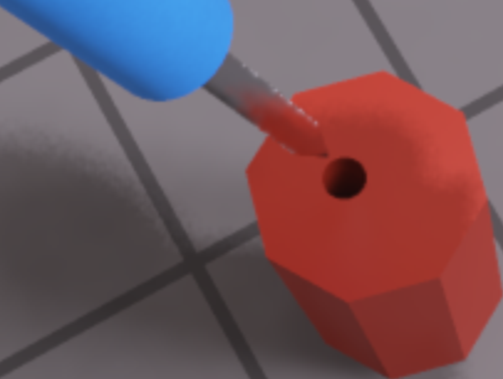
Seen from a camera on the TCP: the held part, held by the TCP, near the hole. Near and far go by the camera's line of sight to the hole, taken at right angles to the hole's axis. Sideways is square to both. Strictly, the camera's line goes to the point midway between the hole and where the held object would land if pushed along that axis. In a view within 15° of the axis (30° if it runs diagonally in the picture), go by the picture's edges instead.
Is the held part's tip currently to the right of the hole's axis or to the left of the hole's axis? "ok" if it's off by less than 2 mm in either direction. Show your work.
Lower end at (326, 154), hole at (344, 178)
Gap along the axis ≈ 8.7 mm
Pushed straight in, it lands at (337, 178)
Its miss has a component of 6.9 px left
Scale that way ≈ 8.18 px/mm
Offset = 6.9 / 8.18 = 0.8 mm
Answer: ok

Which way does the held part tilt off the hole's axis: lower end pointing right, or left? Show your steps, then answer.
Lower end at (326, 154)
30 mm back along its center line: (204, 61)
If it were straight, that would be at (279, 51)
The difference has a component of 73.4 px left
At about 10.19 px/mm, that's 73.4 / 10.19 = 7.2 mm
Its top leans asin(7.2 / 30) = 14° that way, so its lower end points right
Answer: Right

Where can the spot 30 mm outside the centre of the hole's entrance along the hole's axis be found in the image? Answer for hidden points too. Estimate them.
(303, 84)

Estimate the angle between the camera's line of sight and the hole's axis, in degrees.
20°
